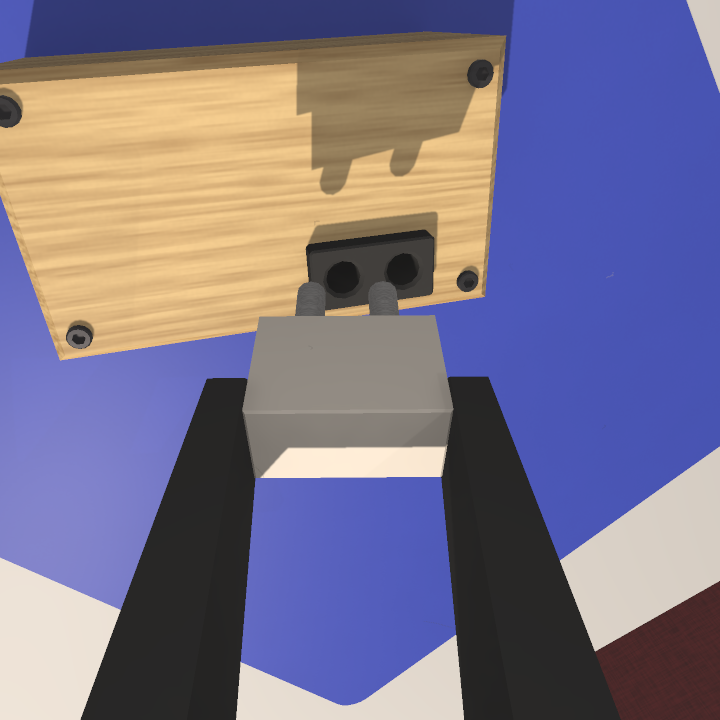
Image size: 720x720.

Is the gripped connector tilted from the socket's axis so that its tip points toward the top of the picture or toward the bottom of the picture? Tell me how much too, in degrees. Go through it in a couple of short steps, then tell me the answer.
Tip at (347, 293)
30 mm back along its center line: (348, 426)
If it were straight, that would be at (400, 389)
The difference has a component of 36.3 px toward the bottom of the picture
At about 6.4 px/mm, that's 36.3 / 6.4 = 5.7 mm
Its rear end leans asin(5.7 / 30) = 11° that way, so its tip points toward the top of the picture
=> Up, 11°
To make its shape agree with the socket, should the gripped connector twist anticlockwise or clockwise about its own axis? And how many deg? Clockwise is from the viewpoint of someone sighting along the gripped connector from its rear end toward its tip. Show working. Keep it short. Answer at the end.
Across its tip, its midline runs from (298, 293) to (395, 292)
Matched to the socket, that would run from (298, 294) to (395, 291)
So it's rolled about 1° clockwise
=> Anticlockwise, 1°
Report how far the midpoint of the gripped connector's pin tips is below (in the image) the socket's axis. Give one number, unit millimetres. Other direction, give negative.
-2.7
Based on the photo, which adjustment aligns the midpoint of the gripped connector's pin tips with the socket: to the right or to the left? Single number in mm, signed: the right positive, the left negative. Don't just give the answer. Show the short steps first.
Tip at (347, 293), socket at (374, 274)
Gap along the axis ≈ 13.0 mm
Pushed straight in, it lands at (331, 265)
Its miss has a component of 42.9 px to the left
Scale that way ≈ 5.12 px/mm
Offset = 42.9 / 5.12 = 8.4 mm
=> 8.4
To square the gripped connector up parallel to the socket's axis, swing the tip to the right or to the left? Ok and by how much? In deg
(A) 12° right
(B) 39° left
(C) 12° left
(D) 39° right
C
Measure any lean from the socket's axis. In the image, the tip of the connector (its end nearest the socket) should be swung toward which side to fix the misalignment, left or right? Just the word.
left
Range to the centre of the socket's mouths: 11.2 cm
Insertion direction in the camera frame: [-0.22, -0.49, 0.84]
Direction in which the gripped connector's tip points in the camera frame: [-0.01, -0.66, 0.75]
